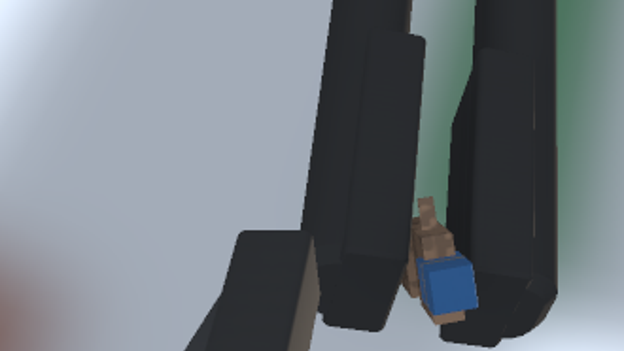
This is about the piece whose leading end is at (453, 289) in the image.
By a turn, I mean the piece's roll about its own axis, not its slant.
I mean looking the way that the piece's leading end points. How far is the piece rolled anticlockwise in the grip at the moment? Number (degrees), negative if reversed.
-18

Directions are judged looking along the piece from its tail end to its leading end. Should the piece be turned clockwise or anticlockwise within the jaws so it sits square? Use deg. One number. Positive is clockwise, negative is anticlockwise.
-18

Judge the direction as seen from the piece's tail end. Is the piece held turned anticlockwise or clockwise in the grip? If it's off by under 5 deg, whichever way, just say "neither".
Clockwise
